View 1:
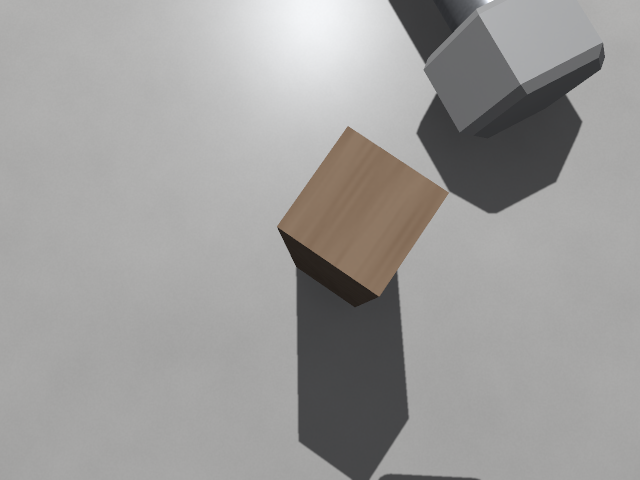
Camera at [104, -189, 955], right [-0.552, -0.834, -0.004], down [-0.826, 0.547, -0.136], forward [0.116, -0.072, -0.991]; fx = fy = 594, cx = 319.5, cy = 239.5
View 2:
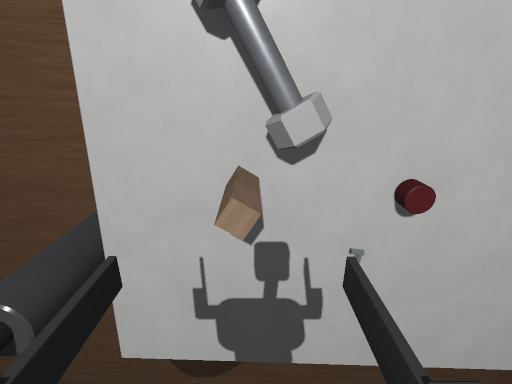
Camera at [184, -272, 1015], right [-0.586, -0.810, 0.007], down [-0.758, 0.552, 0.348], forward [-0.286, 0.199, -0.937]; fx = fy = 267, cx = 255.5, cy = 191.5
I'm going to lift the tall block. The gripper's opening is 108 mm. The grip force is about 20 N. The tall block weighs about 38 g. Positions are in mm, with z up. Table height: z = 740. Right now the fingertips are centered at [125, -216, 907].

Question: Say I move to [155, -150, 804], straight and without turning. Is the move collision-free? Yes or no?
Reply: No
